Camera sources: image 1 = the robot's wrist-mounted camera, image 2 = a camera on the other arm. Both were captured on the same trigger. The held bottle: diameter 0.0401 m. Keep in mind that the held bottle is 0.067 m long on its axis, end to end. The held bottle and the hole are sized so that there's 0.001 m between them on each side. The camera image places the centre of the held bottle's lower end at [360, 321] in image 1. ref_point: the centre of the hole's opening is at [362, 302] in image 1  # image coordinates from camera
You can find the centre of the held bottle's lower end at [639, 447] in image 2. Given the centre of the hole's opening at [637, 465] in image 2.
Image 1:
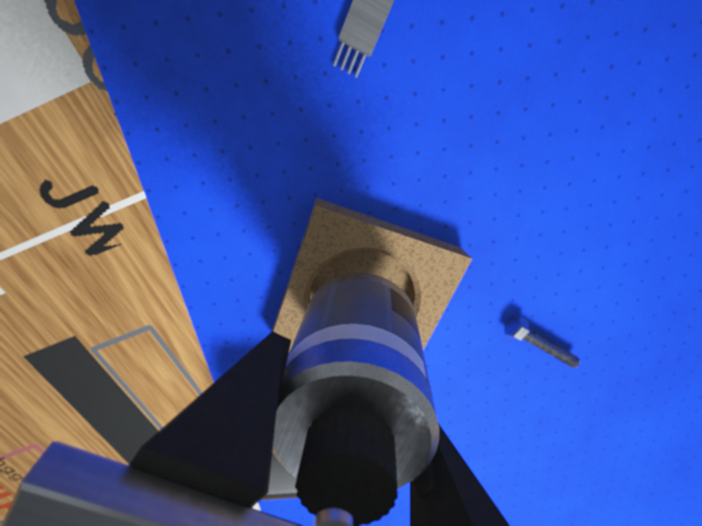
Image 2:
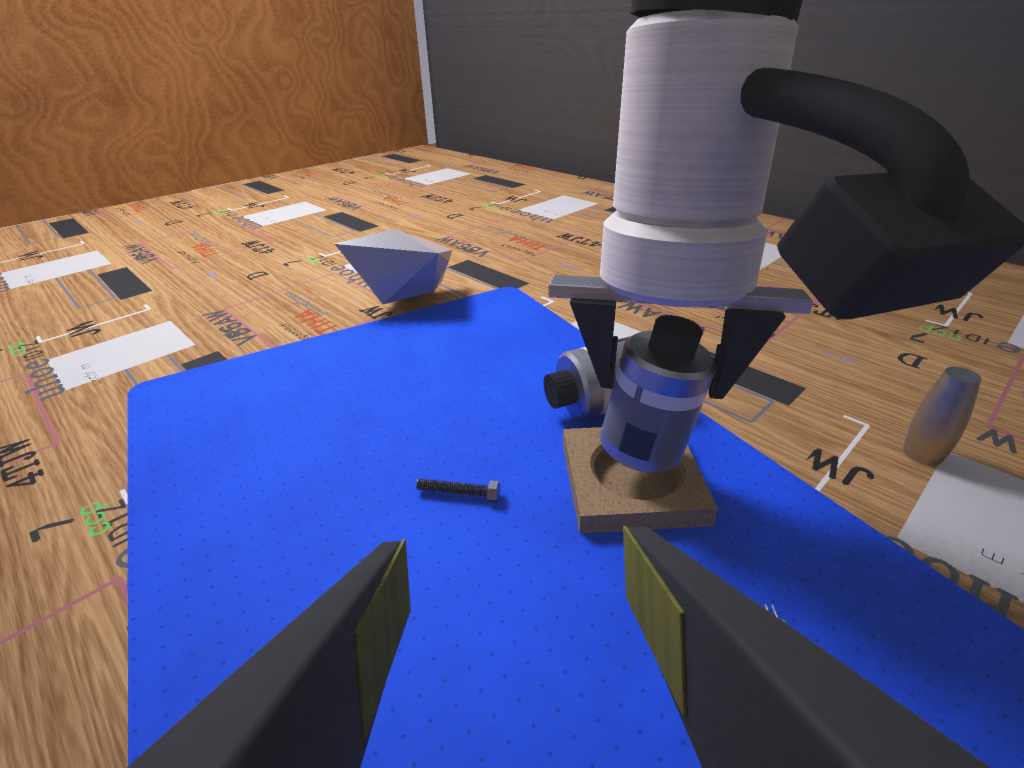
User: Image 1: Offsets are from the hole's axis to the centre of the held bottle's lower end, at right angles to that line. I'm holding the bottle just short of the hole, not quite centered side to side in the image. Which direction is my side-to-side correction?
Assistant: Rightward.
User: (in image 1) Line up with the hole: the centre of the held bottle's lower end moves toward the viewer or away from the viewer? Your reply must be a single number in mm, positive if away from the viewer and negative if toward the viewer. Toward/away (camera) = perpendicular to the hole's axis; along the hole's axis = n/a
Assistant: -2
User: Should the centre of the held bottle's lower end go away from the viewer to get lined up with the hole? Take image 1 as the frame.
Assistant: No
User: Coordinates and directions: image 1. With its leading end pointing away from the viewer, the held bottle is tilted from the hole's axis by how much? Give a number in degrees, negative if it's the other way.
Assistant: +4
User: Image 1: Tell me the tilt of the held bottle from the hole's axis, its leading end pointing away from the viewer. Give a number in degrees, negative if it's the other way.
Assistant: +4
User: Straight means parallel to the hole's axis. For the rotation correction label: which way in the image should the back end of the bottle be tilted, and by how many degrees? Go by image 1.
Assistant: Right, 7°
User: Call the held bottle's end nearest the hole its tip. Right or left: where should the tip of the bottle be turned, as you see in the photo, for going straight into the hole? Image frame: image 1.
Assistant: left
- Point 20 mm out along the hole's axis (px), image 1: [368, 332]
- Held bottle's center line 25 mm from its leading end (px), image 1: [357, 362]
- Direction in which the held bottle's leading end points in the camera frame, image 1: [0.07, -0.35, 0.93]
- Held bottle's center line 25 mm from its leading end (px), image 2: [653, 405]
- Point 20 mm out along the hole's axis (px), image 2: [641, 434]
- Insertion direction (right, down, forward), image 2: [0.03, 0.83, 0.56]
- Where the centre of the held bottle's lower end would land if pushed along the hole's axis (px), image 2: [637, 462]
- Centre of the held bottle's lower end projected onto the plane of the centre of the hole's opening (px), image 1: [358, 307]
